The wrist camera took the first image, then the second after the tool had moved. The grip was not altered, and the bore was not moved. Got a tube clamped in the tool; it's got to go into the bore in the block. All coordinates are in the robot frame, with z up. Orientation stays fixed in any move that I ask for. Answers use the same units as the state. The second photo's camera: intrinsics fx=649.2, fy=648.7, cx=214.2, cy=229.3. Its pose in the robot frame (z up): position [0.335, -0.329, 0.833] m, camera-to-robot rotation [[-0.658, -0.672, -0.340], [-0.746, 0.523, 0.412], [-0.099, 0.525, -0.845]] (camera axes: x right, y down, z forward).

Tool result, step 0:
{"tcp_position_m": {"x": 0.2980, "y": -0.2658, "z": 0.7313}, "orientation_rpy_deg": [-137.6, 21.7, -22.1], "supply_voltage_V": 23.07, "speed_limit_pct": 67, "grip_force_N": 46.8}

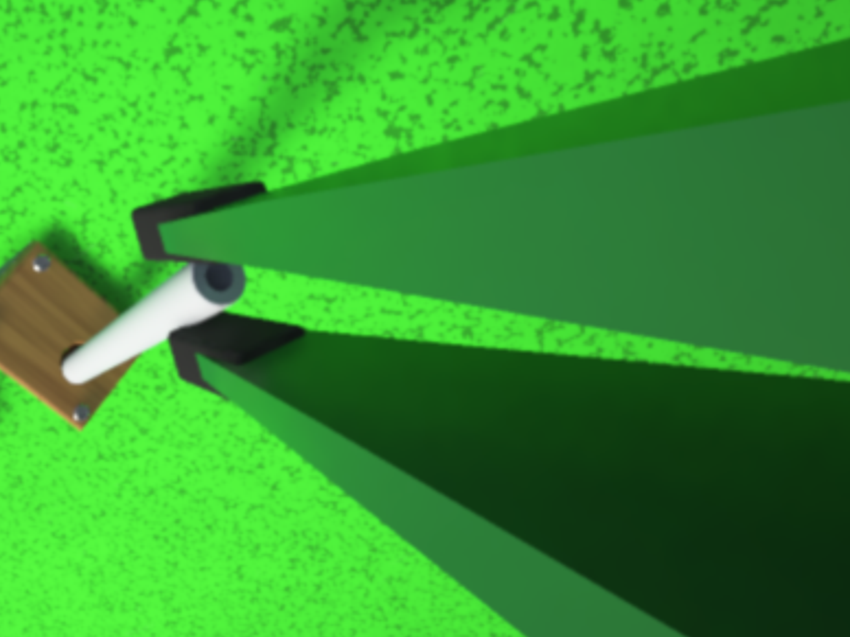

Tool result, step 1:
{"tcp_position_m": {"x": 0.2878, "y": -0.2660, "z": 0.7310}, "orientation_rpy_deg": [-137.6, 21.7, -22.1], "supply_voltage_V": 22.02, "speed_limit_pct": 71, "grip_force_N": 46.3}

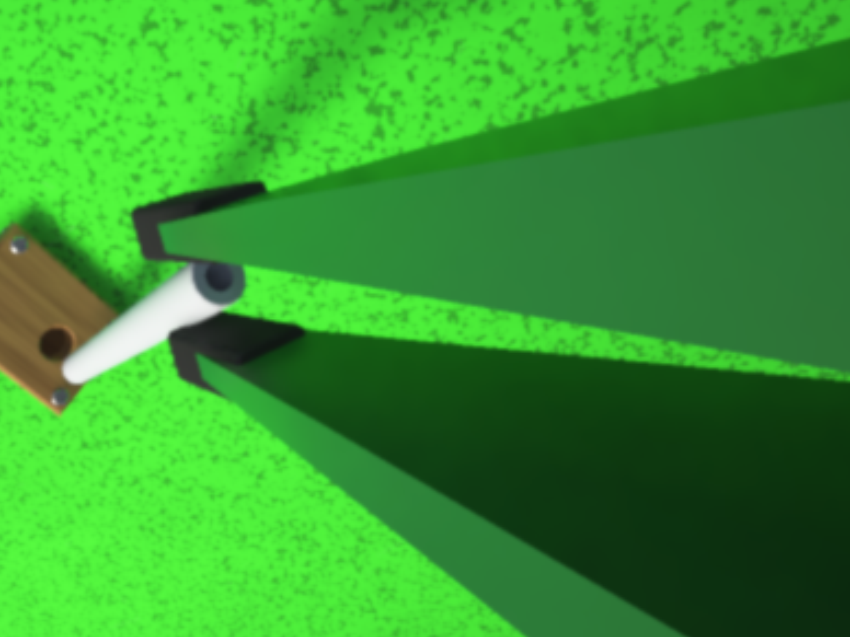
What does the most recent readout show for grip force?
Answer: 46.3 N
